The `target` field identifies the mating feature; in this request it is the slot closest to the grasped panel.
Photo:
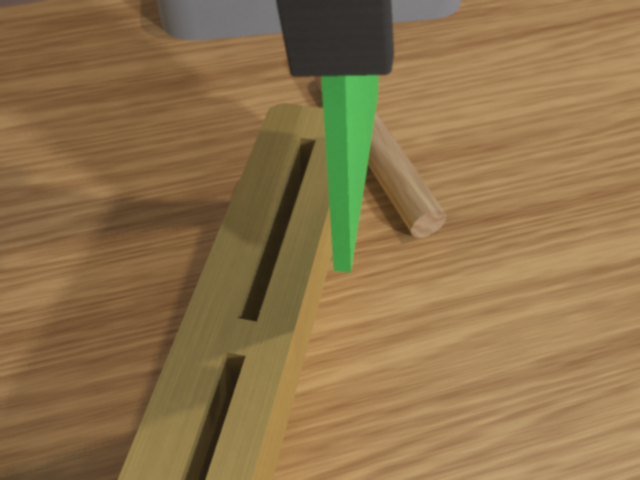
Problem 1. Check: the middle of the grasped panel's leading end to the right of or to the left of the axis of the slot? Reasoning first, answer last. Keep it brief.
Bottom at [358, 172], slot at [280, 219]
Gap along the axis ≈ 15.5 mm
Pushed straight in, it lands at [355, 210]
Its miss has a component of 75.2 px to the right
Scale that way ≈ 3.49 px/mm
Offset = 75.2 / 3.49 = 21.5 mm
Answer: right
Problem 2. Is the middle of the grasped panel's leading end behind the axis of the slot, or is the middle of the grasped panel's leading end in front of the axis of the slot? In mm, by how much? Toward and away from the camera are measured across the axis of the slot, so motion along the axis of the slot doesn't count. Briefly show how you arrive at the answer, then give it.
Bottom at [358, 172], slot at [280, 219]
Gap along the axis ≈ 15.5 mm
Pushed straight in, it lands at [355, 210]
Its miss has a component of 8.6 px away from the viewer
Scale that way ≈ 2.66 px/mm
Offset = 8.6 / 2.66 = 3.2 mm
Answer: behind, 3.2 mm
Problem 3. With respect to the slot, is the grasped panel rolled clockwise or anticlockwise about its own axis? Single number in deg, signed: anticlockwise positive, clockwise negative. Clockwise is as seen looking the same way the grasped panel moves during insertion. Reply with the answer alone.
4
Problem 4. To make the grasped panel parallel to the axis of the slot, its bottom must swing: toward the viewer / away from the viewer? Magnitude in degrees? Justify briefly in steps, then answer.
If it were straight, the grasped panel would be seen about 44° from end-on
It's seen about 45° from end-on
Its back end leans 45 - 44 = 1° away from the viewer, so its bottom points toward the viewer
Answer: away, 1°
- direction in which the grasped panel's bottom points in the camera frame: [0.05, 0.63, 0.77]
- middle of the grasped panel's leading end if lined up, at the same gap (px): [278, 181]
